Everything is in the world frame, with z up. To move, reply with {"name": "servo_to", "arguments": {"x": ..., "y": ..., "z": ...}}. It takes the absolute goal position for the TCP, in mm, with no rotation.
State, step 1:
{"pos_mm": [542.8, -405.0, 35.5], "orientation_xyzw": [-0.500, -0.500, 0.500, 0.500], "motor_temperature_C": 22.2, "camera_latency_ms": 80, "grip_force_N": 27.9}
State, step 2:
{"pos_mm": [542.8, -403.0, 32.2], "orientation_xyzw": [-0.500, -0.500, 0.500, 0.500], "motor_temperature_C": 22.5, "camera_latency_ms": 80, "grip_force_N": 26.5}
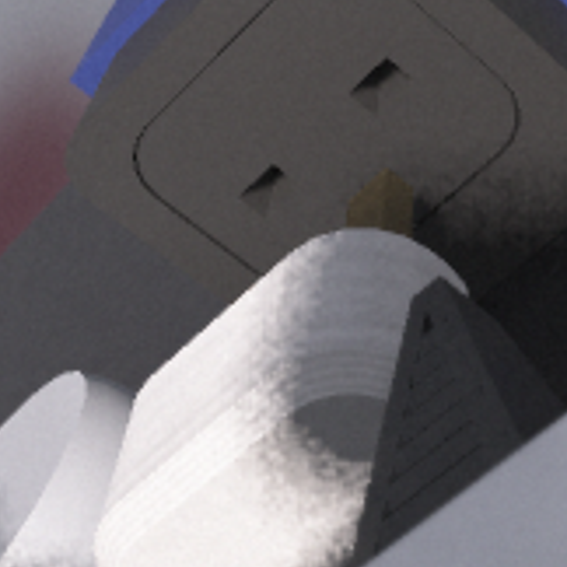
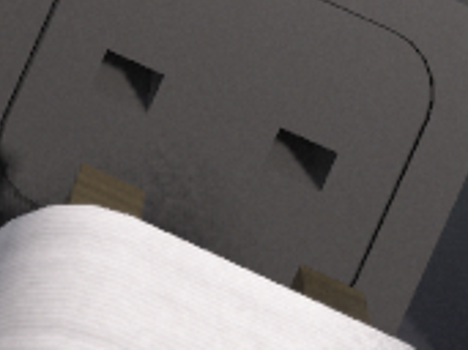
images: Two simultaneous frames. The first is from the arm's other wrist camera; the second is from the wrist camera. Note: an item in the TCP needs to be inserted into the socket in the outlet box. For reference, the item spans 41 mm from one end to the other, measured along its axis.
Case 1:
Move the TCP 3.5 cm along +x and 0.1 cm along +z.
{"name": "servo_to", "arguments": {"x": 577.8, "y": -403.0, "z": 33.2}}
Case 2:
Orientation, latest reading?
[-0.500, -0.500, 0.500, 0.500]
